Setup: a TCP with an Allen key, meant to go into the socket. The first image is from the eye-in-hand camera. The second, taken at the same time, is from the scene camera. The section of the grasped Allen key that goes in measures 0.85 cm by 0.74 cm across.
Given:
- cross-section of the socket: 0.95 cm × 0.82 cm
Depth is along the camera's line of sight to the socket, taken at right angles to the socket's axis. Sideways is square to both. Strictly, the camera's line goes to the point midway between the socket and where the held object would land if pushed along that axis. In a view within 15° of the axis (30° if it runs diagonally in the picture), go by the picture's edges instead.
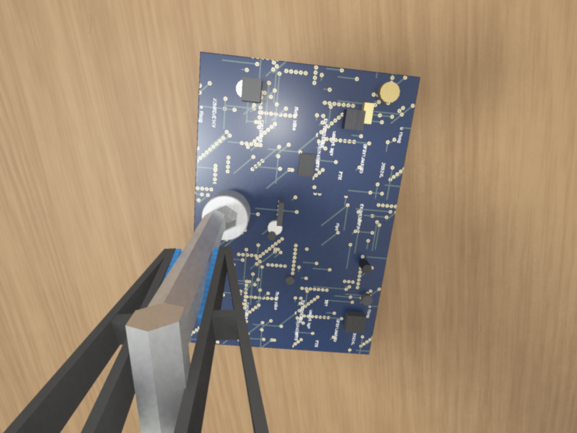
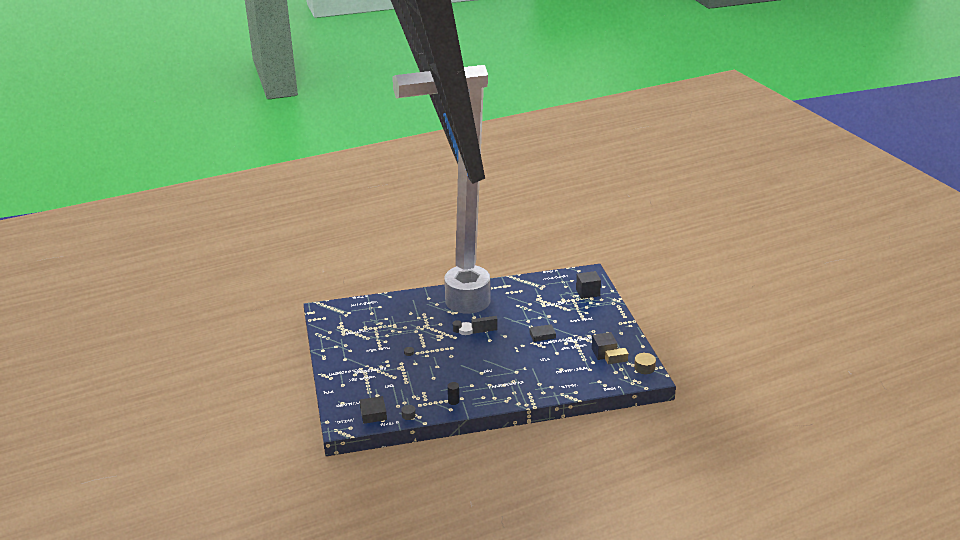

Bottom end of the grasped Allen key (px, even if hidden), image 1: (215, 220)
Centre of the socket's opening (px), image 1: (225, 218)
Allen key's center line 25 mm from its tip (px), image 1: (206, 239)
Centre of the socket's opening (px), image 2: (467, 276)
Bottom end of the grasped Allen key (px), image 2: (465, 264)
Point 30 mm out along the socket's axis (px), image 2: (465, 208)
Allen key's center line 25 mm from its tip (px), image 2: (467, 209)
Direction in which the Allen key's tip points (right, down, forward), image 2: [-0.04, 0.82, 0.57]
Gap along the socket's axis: 3.5 mm
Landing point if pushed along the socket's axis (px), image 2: (465, 272)
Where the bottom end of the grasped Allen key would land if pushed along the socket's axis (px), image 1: (216, 217)
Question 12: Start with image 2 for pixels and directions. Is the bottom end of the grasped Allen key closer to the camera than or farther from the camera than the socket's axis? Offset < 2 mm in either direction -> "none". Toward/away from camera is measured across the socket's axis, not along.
Farther
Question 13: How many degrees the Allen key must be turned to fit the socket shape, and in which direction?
7° clockwise
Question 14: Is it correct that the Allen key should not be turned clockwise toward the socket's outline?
No
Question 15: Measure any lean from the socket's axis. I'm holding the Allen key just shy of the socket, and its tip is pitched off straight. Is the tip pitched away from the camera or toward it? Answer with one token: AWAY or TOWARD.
AWAY
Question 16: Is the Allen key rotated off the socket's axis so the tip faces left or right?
Left
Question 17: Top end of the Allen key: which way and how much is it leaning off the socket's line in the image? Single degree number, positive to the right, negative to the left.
3°
